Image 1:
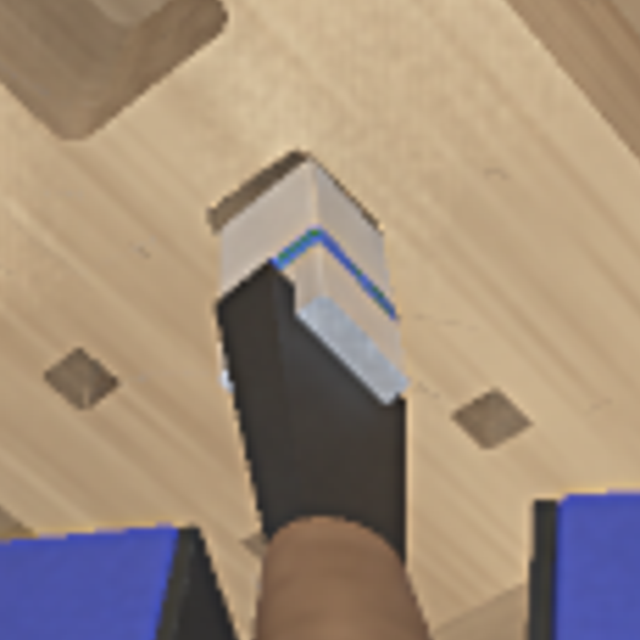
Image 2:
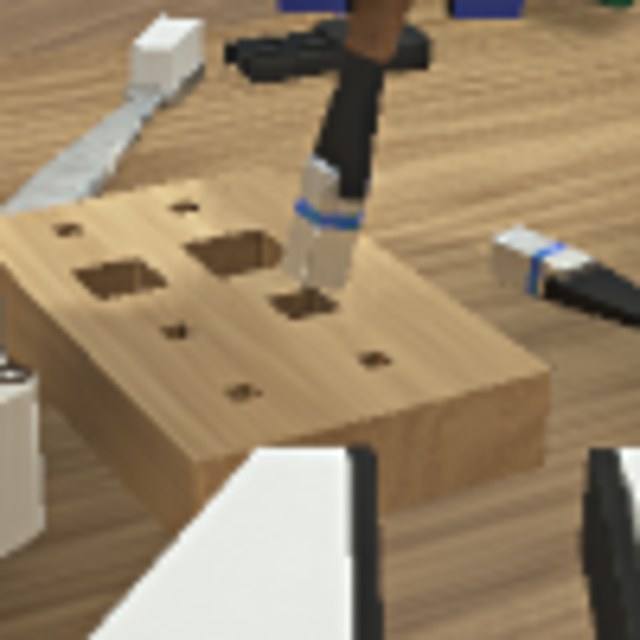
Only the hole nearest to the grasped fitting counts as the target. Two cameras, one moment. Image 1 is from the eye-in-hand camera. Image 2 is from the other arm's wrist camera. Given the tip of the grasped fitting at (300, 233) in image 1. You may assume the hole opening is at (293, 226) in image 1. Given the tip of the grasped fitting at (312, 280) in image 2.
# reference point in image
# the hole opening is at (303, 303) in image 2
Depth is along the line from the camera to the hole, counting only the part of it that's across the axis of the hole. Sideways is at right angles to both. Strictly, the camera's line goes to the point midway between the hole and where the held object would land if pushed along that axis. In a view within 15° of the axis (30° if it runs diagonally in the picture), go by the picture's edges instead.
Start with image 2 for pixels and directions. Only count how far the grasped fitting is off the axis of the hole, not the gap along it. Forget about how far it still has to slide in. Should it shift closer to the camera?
Yes
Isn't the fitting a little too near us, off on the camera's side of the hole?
No
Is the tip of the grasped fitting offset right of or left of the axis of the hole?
Right
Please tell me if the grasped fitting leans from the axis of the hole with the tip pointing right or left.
Left
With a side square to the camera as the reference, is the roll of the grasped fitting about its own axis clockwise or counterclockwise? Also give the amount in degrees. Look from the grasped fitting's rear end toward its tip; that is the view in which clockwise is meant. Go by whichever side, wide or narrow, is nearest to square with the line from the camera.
Can't tell exactly from this view: somewhere between 15.0° counterclockwise and 73.0° counterclockwise. I'd look again from closer, or from another side.
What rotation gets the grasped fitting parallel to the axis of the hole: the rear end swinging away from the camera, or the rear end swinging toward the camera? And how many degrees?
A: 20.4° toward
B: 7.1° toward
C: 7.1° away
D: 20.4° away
B
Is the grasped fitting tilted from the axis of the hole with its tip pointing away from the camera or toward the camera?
Toward
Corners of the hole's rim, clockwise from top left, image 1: (200, 217), (299, 145), (388, 236), (289, 301)
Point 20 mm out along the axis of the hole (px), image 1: (243, 434)
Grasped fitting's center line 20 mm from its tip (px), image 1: (316, 400)
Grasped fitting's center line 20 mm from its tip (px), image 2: (343, 154)
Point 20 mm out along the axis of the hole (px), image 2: (304, 180)
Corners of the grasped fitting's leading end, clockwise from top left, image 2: (278, 269), (322, 272), (345, 291), (301, 288)
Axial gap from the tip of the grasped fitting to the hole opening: 0.0032 m
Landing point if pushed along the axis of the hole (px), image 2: (311, 299)
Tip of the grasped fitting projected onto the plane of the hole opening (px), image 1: (308, 205)
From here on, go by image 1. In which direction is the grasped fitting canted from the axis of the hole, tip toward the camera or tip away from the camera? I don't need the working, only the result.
Away
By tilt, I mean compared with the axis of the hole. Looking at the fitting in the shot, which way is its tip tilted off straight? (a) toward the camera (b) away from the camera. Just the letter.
b
